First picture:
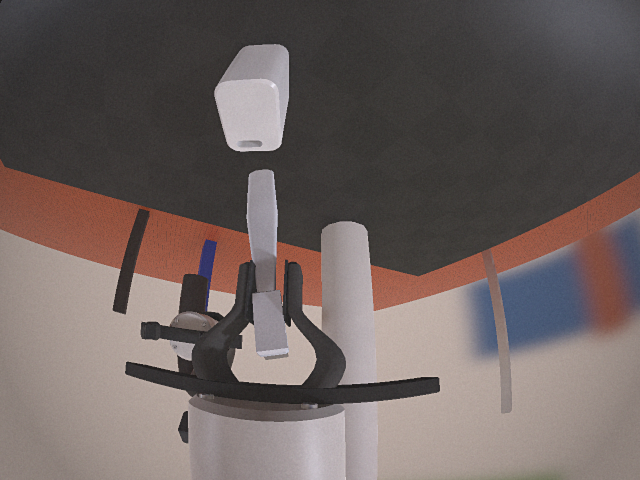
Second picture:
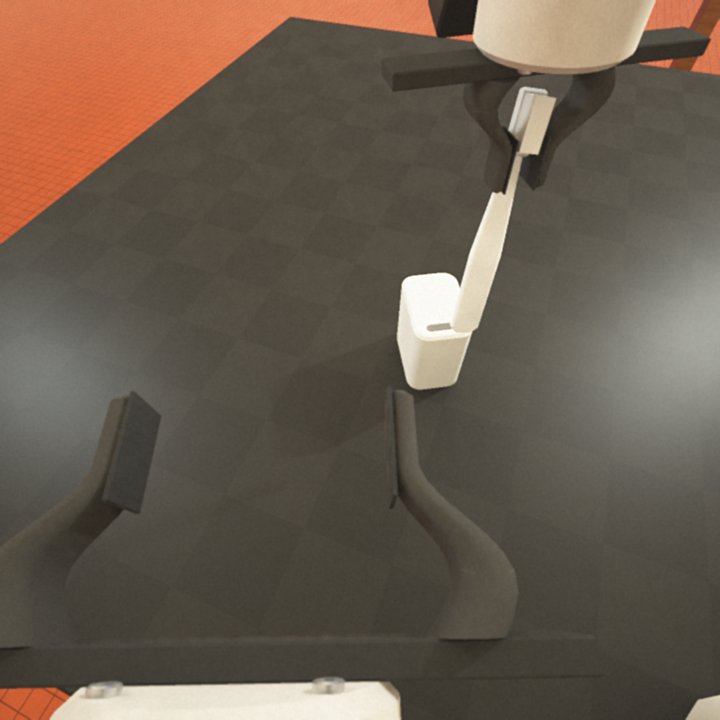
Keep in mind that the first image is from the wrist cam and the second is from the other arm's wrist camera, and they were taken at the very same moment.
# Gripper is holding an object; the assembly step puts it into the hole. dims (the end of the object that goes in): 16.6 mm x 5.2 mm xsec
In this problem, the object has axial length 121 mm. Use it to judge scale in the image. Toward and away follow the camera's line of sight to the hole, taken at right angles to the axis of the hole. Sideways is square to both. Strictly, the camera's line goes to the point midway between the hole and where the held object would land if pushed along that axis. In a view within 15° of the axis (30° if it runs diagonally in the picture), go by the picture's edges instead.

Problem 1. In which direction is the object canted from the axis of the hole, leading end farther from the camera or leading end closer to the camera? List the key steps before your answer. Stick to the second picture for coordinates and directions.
If it were straight, the object would be seen about 40° from end-on
It's seen about 61° from end-on
Its tail end leans 61 - 40 = 21° farther from the camera, so its leading end points closer to the camera
So: Closer

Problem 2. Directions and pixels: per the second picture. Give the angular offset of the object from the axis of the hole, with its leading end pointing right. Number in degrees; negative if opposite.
-1

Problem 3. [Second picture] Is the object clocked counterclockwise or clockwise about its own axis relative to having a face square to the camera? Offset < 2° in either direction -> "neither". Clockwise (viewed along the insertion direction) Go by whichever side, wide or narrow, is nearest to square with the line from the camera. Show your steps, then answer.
Across its leading end, its midline runs from x=454, y=331 to x=470, y=331
Square to the camera, that would run from x=453, y=329 to x=470, y=333
So it's rolled about 29° counterclockwise
So: Counterclockwise

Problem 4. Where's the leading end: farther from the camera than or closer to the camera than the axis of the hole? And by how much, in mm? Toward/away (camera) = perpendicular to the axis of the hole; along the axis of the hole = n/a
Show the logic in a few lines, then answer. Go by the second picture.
The second picture: leading end at x=462, y=331, hole at x=439, y=327
The first picture: leading end at x=261, y=171, hole at x=249, y=143
Let g be the gap along the axis, d the offset away from the second picture's camera, and s the offset to the right in the second picture
s ≈ 13.5 mm
In the second picture it looks 0.0 mm out along the axis: 0.64 g + 0.77 d - 0.03 s = 0.0
In the first picture it looks 16.5 mm out along the axis: 0.69 g - 0.72 d + 0.07 s = 16.5
Solving: g = 12.4 mm, d = -9.8 mm
So: 9.8 mm closer

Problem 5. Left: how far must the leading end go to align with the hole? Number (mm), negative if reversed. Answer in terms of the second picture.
13.5

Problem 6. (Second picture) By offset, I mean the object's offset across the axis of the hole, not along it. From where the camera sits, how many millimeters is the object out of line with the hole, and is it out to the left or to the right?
13.5 mm, to the right
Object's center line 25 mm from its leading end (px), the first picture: x=261, y=192
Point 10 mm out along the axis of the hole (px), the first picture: x=246, y=154
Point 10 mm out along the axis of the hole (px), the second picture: x=442, y=316
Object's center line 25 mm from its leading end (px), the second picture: x=473, y=293
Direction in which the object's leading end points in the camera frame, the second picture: [-0.12, 0.81, 0.58]
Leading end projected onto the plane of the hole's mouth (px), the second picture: x=458, y=344
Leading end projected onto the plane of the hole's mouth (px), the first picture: x=263, y=158
